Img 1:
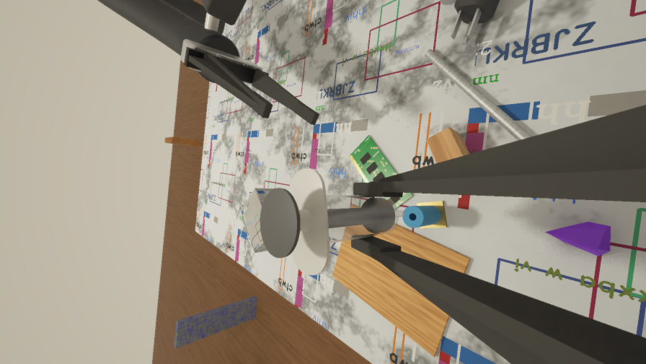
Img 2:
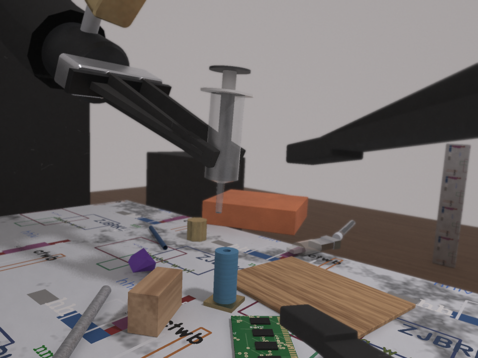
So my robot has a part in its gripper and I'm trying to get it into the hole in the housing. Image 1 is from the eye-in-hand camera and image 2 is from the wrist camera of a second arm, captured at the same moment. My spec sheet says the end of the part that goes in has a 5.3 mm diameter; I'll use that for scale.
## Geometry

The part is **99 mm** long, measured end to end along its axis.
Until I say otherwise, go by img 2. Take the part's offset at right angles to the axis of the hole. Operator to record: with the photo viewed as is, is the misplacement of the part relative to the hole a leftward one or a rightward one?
Leftward
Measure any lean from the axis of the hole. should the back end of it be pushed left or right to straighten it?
left
